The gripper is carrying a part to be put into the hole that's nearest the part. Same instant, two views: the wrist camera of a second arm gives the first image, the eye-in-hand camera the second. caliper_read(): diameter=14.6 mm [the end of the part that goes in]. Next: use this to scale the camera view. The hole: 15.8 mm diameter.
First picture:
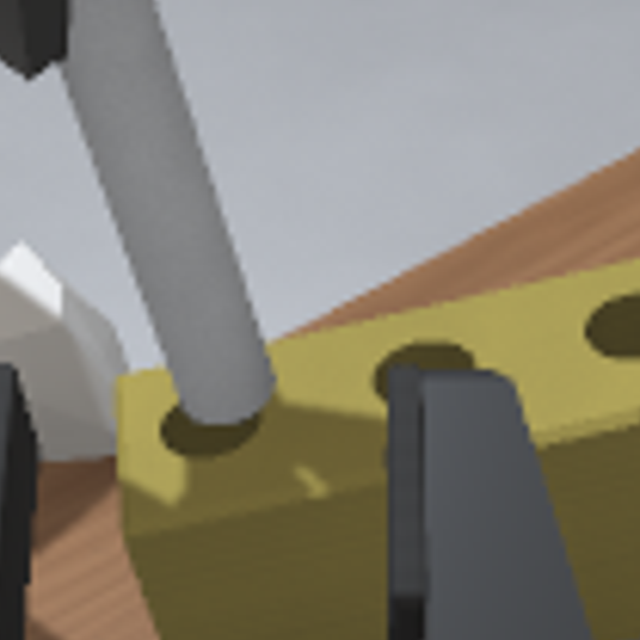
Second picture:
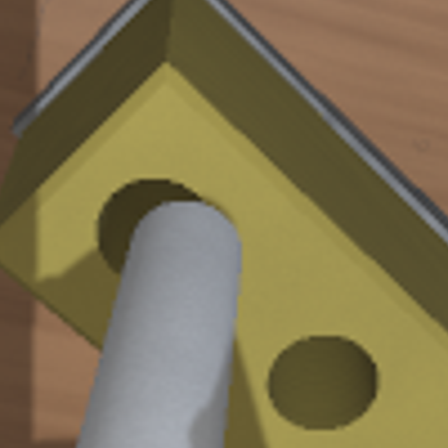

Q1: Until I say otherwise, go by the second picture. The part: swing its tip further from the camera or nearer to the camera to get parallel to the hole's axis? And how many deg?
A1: 0°
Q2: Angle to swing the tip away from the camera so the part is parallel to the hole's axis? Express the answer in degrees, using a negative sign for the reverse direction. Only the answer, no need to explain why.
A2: 0
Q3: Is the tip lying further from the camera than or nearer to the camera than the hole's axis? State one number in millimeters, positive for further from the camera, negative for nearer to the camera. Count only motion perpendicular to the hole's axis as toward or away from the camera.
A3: 0.6
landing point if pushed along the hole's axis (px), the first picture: (233, 407)
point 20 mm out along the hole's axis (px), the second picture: (148, 303)
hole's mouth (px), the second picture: (155, 234)
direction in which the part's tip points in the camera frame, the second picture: [0.05, -0.52, 0.85]
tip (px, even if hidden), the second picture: (187, 249)
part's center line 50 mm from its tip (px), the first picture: (137, 126)
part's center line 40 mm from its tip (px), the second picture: (157, 411)
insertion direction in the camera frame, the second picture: [0.00, -0.52, 0.85]
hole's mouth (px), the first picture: (210, 422)
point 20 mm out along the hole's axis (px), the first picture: (179, 318)
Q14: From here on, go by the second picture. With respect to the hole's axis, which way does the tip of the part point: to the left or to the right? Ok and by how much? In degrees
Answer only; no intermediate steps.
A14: right, 3°
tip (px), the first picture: (229, 394)
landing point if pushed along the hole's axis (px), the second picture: (187, 240)
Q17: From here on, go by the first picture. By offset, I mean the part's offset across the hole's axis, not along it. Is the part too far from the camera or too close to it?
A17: Too far from the camera, by 1.9 mm.
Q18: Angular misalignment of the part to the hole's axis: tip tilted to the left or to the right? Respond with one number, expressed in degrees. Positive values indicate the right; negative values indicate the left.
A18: 2
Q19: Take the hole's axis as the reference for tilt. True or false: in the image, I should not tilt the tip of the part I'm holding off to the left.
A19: False
